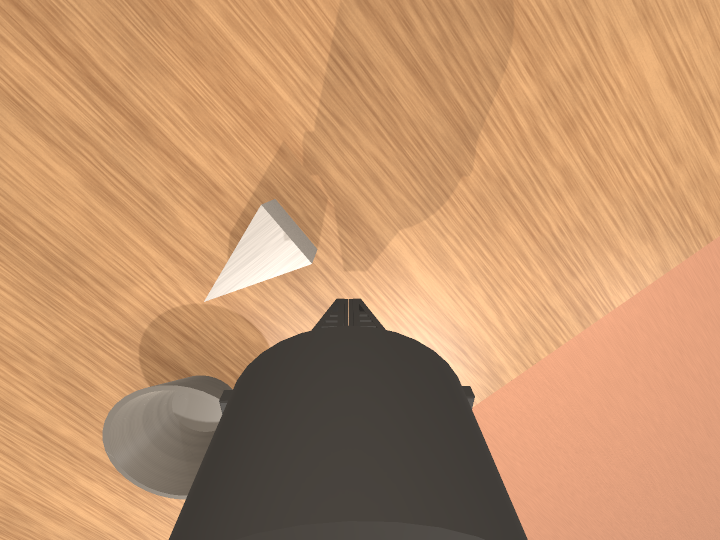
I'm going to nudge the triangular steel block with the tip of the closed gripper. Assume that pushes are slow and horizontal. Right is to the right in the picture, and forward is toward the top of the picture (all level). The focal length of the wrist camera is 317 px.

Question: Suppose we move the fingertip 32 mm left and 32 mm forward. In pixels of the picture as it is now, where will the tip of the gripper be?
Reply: [289, 251]

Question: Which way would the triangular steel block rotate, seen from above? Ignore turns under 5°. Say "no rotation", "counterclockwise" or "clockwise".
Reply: counterclockwise
